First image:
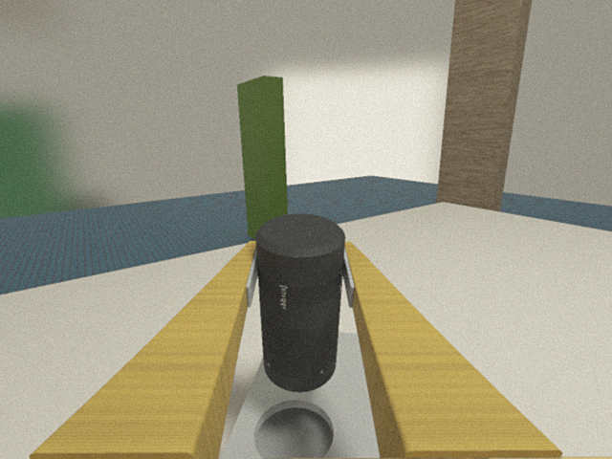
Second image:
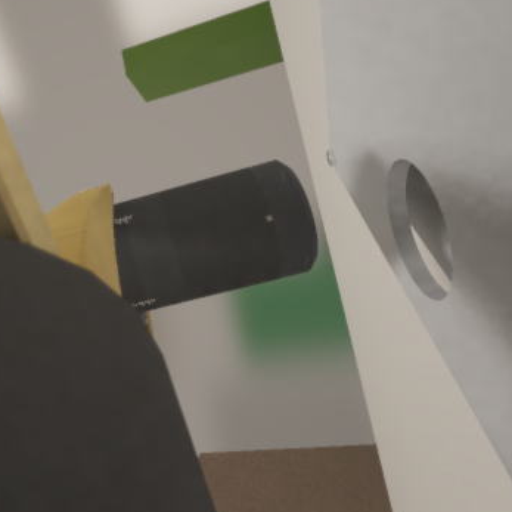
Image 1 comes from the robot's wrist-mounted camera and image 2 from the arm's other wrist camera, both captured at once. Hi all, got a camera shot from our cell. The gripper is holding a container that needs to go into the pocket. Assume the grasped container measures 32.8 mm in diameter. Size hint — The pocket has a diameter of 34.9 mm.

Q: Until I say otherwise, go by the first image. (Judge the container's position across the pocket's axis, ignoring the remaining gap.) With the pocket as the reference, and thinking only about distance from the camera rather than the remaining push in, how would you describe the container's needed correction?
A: Closer to the camera
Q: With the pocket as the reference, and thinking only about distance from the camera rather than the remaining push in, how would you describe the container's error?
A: Further from the camera than the target
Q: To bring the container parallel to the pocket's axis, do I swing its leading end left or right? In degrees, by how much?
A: 1° right
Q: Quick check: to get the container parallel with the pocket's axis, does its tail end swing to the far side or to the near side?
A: far side
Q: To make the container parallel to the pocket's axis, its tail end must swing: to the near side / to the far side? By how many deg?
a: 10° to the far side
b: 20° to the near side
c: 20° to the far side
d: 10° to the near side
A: a
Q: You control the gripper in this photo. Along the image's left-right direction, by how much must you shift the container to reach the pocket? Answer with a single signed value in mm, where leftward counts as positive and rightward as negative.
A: +3.7 mm
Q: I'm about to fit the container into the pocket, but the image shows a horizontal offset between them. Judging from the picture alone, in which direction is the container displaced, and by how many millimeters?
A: Right, 3.7 mm.
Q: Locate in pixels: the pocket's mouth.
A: (293, 430)
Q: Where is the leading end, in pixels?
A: (299, 363)
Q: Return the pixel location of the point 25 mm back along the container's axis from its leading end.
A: (300, 321)
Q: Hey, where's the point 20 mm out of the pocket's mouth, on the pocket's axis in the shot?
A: (292, 393)
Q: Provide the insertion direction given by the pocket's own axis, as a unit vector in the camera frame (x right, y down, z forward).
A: [0.02, 0.96, 0.28]
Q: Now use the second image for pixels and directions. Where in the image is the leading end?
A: (295, 213)
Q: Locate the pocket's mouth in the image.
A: (414, 228)
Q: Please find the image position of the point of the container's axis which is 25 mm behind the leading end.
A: (209, 236)
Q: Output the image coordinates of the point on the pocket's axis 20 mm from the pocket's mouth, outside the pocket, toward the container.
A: (327, 244)
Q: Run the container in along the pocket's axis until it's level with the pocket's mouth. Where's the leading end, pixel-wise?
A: (393, 194)
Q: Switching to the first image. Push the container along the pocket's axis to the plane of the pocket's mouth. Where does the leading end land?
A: (301, 407)
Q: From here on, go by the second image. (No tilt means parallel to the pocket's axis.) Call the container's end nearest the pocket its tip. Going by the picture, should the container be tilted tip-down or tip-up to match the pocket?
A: tip-down
